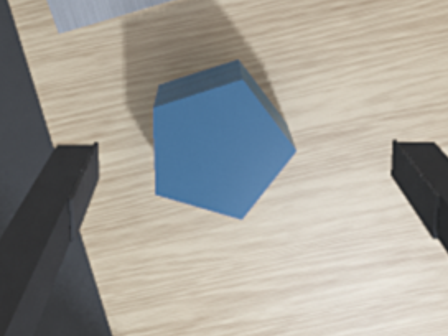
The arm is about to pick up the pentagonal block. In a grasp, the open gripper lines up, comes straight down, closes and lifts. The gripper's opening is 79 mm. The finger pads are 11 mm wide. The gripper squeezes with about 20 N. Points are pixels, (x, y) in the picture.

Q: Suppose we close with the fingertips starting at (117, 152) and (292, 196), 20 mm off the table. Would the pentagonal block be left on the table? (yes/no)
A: no
